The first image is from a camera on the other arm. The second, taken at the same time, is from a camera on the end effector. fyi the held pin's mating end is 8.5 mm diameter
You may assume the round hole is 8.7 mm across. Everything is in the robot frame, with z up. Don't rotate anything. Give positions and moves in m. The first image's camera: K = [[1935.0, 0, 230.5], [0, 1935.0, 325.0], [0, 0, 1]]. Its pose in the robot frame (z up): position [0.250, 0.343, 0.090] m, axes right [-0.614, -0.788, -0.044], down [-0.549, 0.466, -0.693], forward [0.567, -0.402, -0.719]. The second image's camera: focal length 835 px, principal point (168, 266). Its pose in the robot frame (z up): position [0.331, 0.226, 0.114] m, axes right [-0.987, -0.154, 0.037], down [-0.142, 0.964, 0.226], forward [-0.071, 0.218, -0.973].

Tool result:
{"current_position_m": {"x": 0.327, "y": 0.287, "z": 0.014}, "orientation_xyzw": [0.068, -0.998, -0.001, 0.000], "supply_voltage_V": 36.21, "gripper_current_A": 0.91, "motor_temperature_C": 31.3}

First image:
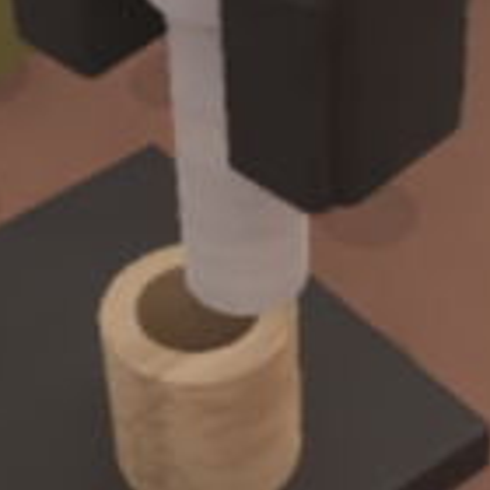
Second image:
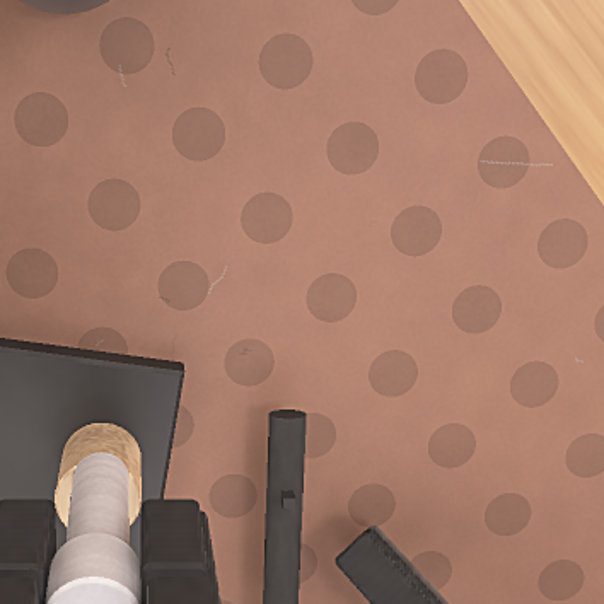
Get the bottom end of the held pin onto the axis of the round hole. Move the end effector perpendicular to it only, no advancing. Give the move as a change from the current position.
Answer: {"x": 0.000, "y": 0.004, "z": 0.000}
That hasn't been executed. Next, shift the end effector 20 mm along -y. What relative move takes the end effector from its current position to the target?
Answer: {"x": 0.000, "y": -0.020, "z": 0.000}
